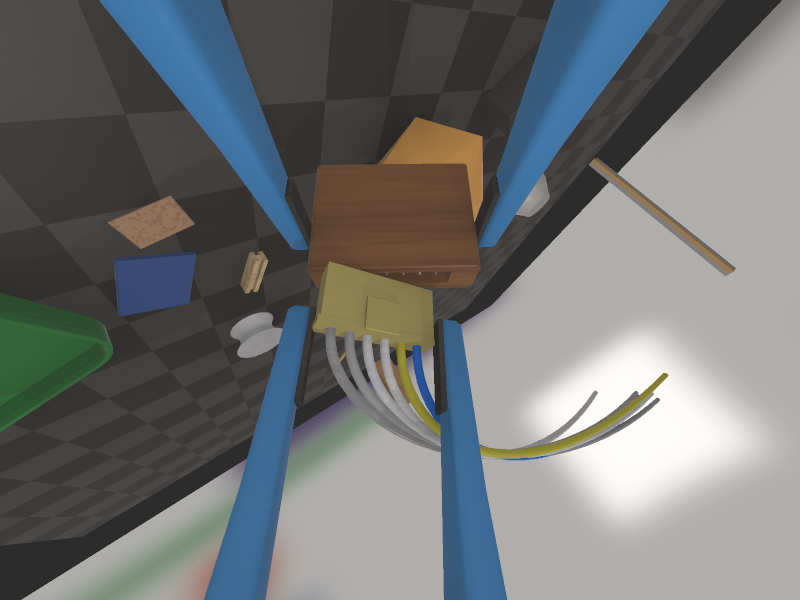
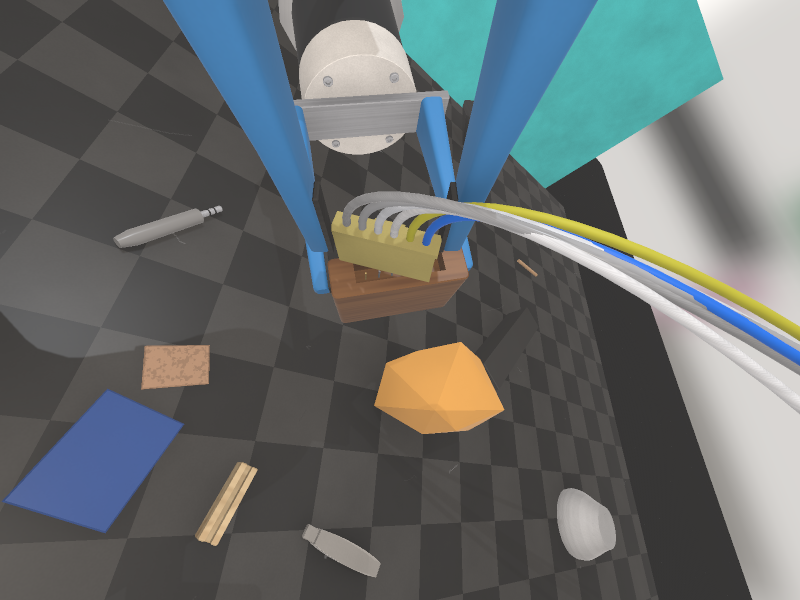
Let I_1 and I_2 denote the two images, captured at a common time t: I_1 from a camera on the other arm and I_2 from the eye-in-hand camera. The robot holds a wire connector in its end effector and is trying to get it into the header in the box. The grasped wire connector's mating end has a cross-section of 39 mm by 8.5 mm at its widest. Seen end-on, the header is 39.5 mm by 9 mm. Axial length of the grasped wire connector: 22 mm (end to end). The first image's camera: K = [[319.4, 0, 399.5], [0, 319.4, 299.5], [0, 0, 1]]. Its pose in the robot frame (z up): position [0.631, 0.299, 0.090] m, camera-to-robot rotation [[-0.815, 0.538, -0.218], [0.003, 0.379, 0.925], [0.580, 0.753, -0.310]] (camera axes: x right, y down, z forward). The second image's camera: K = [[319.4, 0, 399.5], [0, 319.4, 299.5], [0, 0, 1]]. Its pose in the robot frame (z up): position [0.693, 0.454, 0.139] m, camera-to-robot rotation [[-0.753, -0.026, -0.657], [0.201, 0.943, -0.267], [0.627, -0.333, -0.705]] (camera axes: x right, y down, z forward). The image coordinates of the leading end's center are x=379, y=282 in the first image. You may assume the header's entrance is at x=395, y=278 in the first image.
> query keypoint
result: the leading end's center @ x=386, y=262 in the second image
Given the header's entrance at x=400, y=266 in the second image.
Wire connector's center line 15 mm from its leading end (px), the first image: x=377, y=320
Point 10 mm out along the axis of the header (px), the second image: x=402, y=257
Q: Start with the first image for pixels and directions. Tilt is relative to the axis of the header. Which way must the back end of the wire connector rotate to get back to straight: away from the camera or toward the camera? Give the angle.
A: Away from the camera, 7°
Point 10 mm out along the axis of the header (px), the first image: x=395, y=303
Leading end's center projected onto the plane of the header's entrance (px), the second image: x=386, y=265
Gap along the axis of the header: 2.3 mm
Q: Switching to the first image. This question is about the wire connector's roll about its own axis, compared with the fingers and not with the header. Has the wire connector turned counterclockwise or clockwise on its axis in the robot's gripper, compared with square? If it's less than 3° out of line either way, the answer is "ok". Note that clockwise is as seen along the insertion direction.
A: Clockwise
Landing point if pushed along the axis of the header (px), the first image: x=379, y=276
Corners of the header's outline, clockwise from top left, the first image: x=339, y=273, x=451, y=271, x=447, y=282, x=343, y=284
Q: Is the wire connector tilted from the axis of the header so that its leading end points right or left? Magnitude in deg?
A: 3° right
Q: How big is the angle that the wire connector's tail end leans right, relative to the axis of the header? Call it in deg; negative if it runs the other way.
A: -3
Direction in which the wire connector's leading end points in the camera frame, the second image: [-0.03, 0.40, 0.92]
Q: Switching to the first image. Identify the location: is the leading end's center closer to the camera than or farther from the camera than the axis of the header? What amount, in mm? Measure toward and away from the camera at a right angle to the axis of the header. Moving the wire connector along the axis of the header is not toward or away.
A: 1.6 mm closer
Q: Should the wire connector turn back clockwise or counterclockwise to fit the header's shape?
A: counterclockwise
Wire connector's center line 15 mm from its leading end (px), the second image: x=386, y=243
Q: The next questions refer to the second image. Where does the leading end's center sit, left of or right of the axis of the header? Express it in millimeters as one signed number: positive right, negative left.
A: -6.0
